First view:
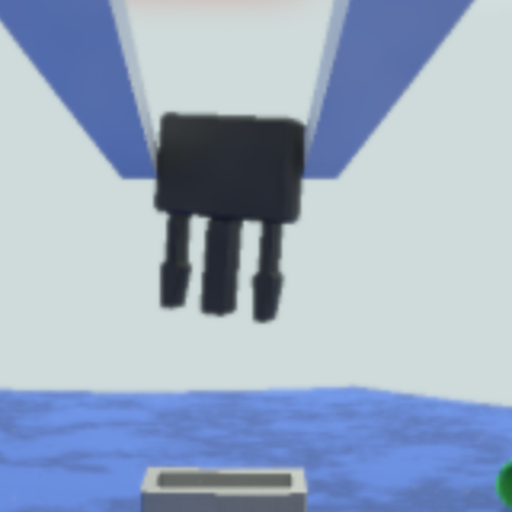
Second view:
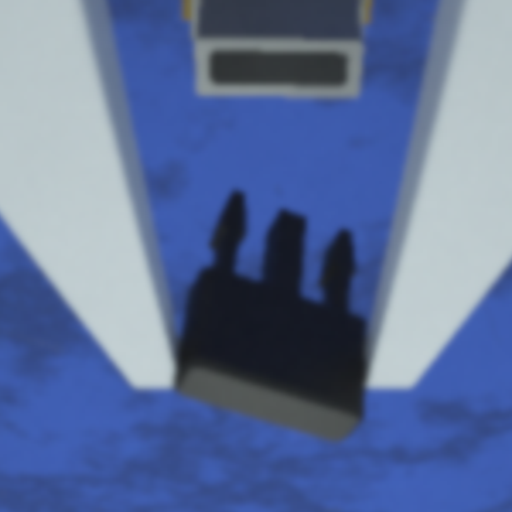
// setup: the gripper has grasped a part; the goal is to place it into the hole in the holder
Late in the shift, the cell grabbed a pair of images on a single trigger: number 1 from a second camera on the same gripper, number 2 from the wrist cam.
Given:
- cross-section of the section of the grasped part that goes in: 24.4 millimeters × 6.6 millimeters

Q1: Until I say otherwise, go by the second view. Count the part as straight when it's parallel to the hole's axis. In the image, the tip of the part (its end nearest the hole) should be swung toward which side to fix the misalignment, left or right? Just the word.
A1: left
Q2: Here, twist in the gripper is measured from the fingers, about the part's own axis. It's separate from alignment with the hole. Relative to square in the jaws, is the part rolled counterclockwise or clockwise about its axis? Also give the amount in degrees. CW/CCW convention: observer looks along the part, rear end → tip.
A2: 23° clockwise
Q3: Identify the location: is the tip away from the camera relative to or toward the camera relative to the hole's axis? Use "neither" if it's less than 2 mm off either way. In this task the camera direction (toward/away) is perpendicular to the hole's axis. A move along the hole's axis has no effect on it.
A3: away
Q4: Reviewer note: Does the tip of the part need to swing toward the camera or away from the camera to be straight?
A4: The tip needs to swing 2° away from the camera.
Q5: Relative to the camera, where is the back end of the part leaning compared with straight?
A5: Away from the camera
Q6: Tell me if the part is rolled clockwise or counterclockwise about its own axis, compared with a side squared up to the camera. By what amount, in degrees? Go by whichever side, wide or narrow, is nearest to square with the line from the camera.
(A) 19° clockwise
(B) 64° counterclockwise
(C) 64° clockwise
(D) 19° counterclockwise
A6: A
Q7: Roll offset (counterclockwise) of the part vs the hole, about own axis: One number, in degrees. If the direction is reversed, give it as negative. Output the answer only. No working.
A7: -22
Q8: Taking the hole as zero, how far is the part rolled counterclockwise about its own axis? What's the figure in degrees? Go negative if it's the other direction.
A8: -22
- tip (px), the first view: (217,313)
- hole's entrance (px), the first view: (224,480)
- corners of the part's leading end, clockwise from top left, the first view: (159,308), (174,304), (276,318), (264,323)
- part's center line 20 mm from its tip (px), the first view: (225,211)
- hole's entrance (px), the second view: (278,68)
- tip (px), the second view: (286,222)
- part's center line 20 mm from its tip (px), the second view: (278,311)
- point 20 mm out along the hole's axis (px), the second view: (279,134)
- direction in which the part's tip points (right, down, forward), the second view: [0.08, -0.78, 0.63]
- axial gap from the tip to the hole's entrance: 31 mm
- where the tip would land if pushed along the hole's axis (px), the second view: (285,115)
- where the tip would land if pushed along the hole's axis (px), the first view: (218,460)
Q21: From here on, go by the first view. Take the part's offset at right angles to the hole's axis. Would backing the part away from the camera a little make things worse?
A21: Yes
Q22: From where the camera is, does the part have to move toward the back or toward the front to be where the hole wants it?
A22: front
